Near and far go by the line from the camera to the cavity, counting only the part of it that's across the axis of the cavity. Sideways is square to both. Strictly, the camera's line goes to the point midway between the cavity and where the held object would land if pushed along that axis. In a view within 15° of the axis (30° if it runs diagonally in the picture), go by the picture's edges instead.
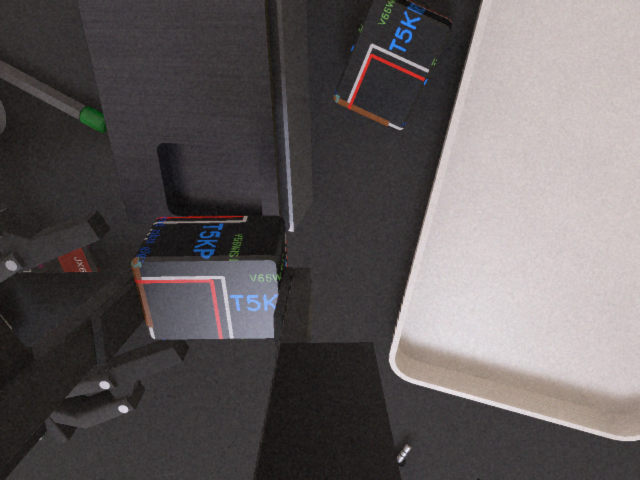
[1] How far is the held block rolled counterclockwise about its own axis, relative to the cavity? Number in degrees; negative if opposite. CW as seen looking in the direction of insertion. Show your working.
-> Across its leading end, its midline runs from (165, 256) to (284, 254)
Matched to the cavity, that would run from (165, 256) to (284, 253)
So it's rolled about 0°
Answer: 0
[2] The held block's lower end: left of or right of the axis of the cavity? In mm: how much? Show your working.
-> Leading end at (224, 255), cavity at (210, 183)
Gap along the axis ≈ 38.0 mm
Pushed straight in, it lands at (270, 198)
Its miss has a component of 53.9 px right
Scale that way ≈ 2.97 px/mm
Offset = 53.9 / 2.97 = 18.1 mm
Answer: Right, 18.1 mm
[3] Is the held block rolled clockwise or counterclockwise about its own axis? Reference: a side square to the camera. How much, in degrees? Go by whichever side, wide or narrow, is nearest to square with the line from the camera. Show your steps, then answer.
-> Across its leading end, its midline runs from (165, 256) to (284, 254)
Square to the camera, that would run from (165, 238) to (281, 271)
So it's rolled about 20° counterclockwise
Answer: Counterclockwise, 20 degrees
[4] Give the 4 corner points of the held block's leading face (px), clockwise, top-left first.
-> (157, 218), (281, 216), (286, 288), (172, 290)
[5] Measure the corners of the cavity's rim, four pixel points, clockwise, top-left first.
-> (155, 142), (256, 148), (263, 224), (168, 214)
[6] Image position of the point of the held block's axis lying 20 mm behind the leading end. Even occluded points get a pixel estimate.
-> (211, 300)
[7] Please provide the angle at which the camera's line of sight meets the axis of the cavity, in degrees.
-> 35 degrees
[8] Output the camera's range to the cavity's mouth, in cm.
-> 17.9 cm
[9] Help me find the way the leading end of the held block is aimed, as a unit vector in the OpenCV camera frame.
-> [0.00, -0.52, 0.85]
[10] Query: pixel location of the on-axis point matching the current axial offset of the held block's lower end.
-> (151, 235)
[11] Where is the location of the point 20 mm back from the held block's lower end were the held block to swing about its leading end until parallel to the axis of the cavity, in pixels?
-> (190, 296)
